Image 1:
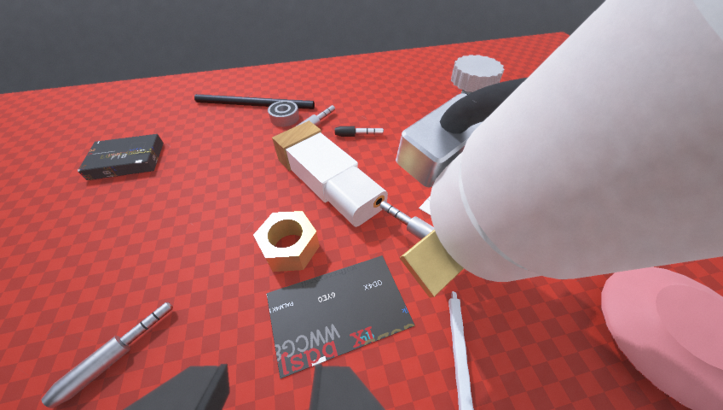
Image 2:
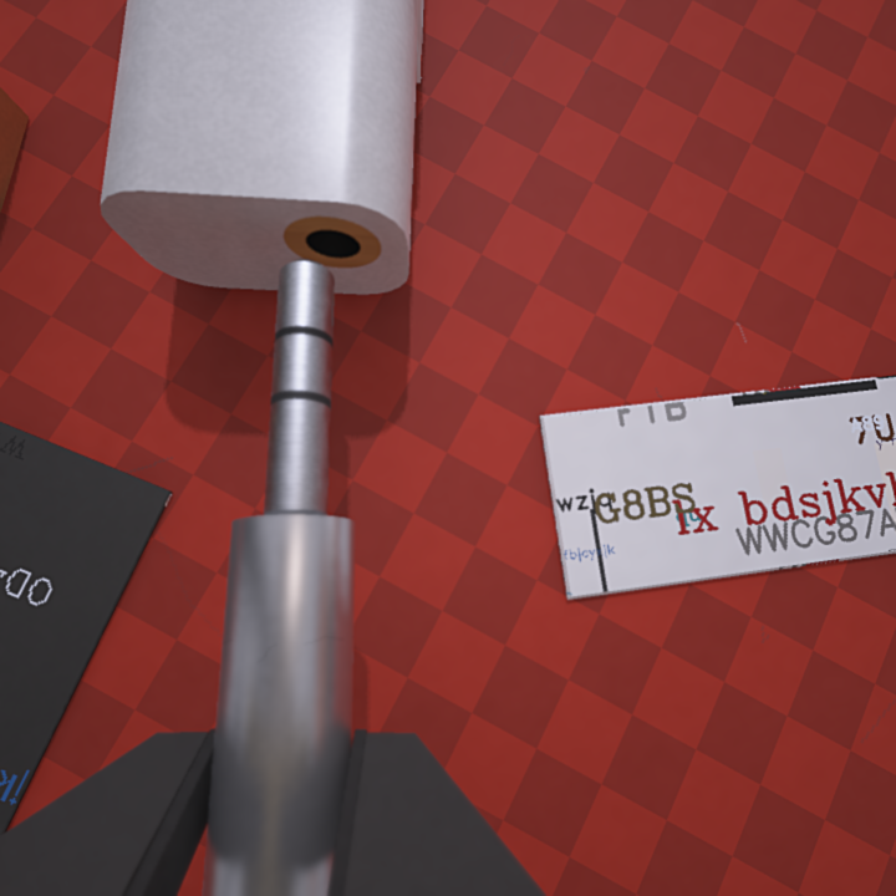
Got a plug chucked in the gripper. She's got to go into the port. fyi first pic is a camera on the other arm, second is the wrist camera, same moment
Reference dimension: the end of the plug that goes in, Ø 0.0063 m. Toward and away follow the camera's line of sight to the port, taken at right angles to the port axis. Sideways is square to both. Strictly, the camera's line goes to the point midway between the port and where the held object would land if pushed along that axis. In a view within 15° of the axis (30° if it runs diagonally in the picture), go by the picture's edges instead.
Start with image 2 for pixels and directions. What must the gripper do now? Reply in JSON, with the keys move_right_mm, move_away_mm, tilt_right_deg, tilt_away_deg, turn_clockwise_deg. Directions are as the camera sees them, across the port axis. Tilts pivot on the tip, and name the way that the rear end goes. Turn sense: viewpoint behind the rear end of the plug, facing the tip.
{"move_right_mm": 2.9, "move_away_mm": 2.9, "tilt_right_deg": -1, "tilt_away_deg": 8, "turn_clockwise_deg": 0}
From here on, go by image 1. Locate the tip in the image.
[381, 204]
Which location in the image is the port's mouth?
[378, 201]
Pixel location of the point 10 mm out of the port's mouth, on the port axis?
[387, 208]
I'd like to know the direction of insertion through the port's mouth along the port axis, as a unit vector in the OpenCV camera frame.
[-0.65, -0.58, 0.49]
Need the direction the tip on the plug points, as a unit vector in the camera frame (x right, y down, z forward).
[-0.68, -0.47, 0.56]
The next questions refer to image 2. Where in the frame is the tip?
[307, 270]
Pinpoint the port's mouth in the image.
[333, 244]
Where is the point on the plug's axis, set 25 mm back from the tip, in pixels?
[297, 476]
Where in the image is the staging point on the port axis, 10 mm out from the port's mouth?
[328, 319]
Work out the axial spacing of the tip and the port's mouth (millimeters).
5.5
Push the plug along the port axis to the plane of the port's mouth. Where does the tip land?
[310, 228]
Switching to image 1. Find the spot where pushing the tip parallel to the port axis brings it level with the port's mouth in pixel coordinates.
[377, 199]
